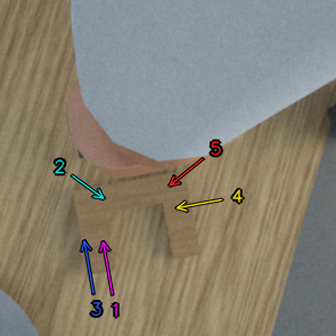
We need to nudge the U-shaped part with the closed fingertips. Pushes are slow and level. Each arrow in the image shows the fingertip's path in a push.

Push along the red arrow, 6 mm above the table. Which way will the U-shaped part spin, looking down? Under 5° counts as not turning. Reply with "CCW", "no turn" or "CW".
no turn
